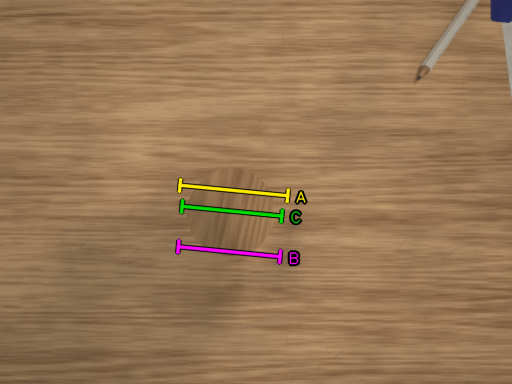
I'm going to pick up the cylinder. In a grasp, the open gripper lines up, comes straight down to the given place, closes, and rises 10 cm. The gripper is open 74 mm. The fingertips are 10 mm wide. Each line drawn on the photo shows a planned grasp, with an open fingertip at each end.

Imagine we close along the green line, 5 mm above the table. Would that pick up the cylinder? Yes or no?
Yes
